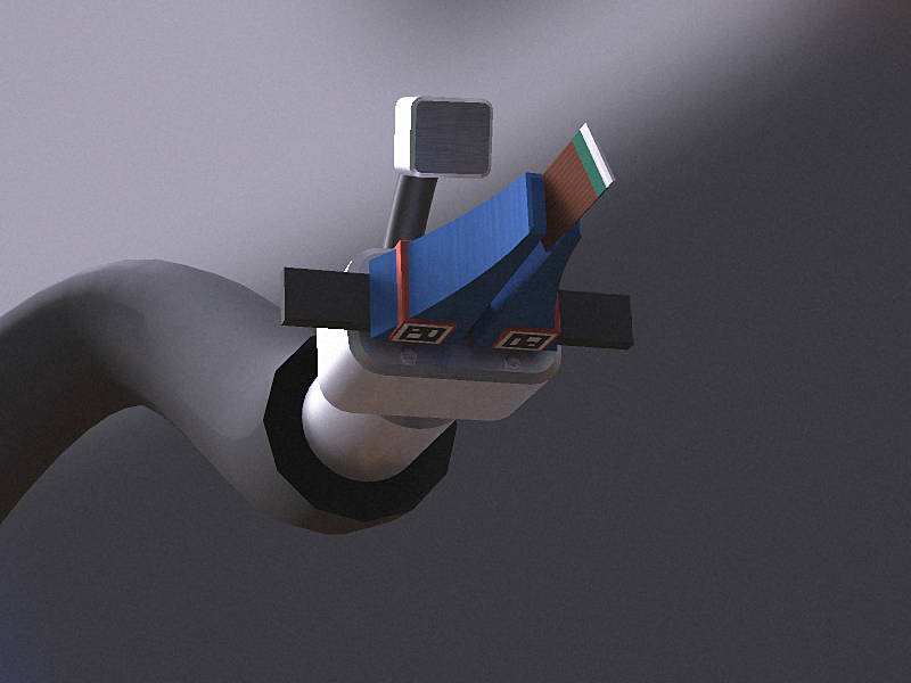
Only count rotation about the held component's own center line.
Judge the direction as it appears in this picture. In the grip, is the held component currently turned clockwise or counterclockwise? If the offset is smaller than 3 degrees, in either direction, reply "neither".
Counterclockwise

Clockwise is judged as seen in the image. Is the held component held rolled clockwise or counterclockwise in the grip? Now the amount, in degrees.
Counterclockwise, 21.6 degrees

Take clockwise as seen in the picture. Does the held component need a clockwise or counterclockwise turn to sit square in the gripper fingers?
Clockwise

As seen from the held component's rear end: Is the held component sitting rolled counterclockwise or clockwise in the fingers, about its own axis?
Clockwise
